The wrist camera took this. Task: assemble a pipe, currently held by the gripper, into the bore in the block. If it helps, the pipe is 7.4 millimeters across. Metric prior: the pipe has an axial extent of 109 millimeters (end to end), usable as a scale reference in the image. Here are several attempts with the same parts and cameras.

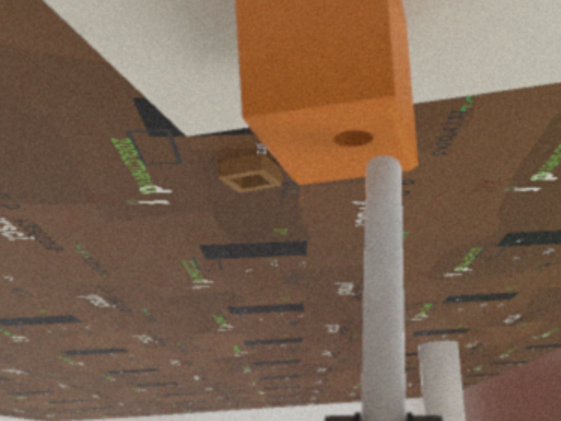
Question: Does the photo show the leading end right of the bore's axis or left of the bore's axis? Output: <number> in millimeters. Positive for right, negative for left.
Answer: 5.8
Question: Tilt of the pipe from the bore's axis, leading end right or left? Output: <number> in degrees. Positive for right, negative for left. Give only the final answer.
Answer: 4
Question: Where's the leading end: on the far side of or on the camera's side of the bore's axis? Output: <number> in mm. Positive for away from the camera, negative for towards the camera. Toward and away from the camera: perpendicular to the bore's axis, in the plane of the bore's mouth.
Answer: 0.0
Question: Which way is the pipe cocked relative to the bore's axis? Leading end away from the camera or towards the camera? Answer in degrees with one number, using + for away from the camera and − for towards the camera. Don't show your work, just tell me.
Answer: 27
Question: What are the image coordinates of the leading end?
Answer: (383, 169)

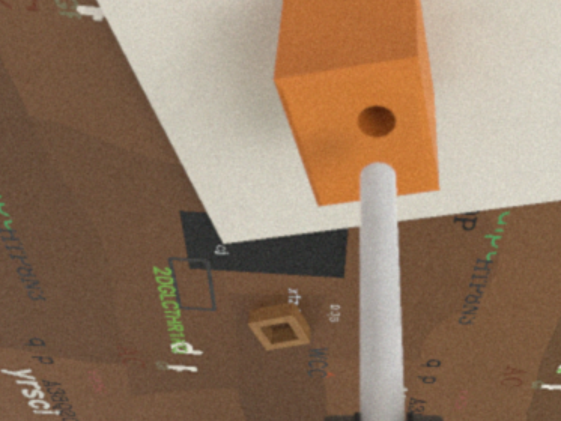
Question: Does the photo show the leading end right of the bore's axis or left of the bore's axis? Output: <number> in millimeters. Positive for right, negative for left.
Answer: 0.4
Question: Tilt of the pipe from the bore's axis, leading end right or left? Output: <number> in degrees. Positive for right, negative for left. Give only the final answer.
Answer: -1
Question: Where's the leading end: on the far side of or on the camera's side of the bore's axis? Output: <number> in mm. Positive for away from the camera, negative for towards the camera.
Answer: 2.3
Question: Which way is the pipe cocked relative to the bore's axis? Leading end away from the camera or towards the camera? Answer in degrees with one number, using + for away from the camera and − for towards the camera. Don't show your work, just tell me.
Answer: 2
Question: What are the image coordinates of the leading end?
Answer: (377, 176)

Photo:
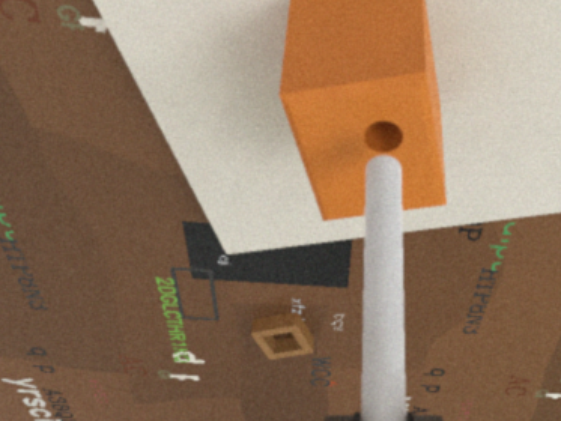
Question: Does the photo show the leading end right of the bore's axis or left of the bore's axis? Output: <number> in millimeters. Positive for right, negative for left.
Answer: 0.0
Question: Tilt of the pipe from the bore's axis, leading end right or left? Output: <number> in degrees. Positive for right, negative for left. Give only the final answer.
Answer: 0
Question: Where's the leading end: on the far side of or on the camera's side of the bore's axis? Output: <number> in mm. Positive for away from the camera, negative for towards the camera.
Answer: 0.0
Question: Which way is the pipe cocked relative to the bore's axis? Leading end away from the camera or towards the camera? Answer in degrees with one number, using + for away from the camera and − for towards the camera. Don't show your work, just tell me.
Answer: 0
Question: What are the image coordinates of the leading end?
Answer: (383, 169)

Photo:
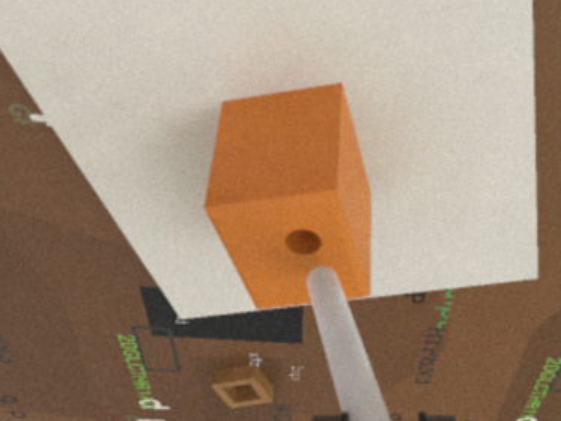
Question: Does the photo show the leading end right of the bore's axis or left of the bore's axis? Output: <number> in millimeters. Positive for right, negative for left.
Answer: 4.9
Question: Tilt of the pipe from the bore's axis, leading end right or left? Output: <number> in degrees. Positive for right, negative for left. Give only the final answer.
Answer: -8
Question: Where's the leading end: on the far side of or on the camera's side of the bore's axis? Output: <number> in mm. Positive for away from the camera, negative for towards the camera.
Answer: 4.9
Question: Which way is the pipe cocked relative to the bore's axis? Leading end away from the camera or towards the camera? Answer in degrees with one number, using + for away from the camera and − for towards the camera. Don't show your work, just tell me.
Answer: 28
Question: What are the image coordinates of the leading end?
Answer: (322, 281)

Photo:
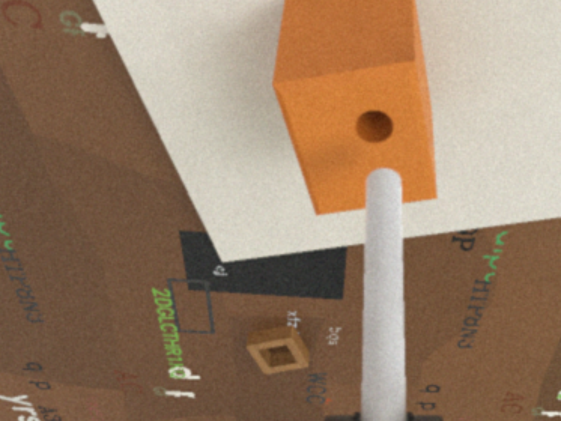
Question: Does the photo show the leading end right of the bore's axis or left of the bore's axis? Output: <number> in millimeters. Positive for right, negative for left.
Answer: 2.1
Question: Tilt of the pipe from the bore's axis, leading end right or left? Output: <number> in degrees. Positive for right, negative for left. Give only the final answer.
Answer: 0
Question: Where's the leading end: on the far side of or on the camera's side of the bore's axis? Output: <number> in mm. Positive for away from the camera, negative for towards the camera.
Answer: 3.2
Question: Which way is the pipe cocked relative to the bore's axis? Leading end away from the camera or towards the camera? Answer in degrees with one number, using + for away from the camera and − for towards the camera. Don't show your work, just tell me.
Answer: 0
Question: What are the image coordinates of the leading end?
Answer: (383, 182)

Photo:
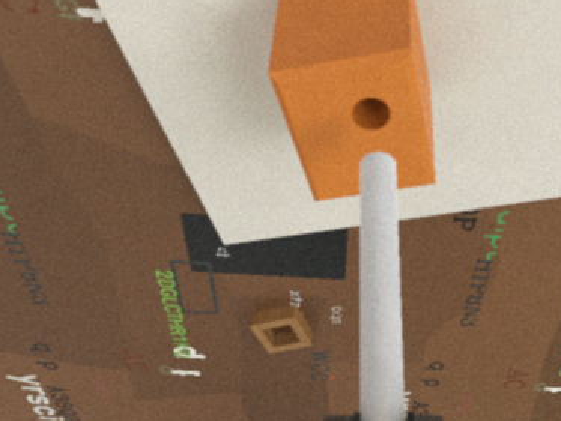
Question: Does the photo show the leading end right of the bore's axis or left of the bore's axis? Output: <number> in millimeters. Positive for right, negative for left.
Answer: 1.5
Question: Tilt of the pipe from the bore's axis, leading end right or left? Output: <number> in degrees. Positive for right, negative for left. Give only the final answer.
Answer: -1
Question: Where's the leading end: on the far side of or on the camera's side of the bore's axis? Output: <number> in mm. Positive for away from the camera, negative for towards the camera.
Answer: -0.2
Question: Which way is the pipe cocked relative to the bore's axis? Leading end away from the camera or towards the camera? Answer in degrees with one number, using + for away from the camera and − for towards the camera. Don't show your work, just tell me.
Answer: -2
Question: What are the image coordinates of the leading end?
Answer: (377, 165)
